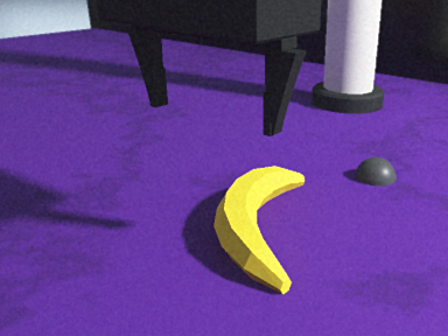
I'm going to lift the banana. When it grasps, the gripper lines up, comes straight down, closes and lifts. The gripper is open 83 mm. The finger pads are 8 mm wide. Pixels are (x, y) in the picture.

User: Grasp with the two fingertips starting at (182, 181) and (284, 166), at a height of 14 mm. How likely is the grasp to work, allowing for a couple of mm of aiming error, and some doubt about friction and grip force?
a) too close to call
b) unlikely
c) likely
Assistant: b
